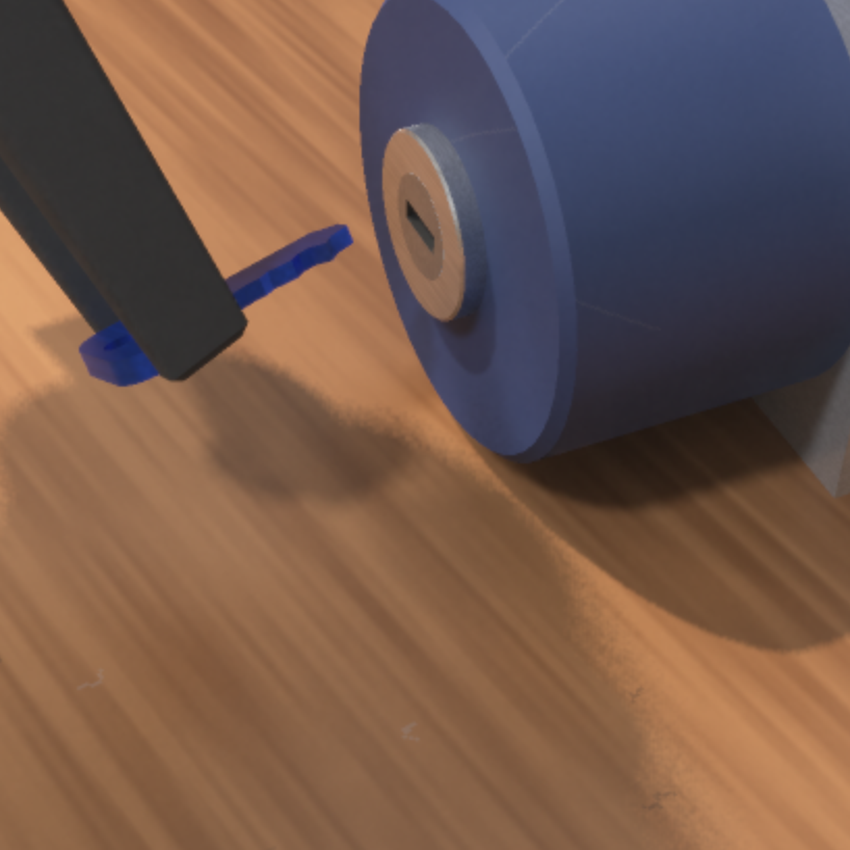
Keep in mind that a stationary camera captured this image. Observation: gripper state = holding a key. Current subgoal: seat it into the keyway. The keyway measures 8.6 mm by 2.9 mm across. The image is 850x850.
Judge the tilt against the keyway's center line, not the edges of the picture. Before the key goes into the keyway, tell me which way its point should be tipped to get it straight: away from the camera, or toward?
Toward
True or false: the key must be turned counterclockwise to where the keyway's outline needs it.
False
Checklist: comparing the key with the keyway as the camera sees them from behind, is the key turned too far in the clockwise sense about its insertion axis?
No
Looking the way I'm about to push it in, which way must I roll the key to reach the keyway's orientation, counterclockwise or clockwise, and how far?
Clockwise, 30°.
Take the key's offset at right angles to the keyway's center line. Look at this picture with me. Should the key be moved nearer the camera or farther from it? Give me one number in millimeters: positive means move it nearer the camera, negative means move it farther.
-2 mm
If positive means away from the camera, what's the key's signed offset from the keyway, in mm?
-2 mm
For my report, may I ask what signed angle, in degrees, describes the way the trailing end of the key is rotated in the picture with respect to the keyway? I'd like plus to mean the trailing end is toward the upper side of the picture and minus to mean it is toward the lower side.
-13°
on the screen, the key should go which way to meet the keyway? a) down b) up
a
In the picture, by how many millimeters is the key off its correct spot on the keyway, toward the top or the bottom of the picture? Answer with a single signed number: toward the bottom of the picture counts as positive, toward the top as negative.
-2 mm
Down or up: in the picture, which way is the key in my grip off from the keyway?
up
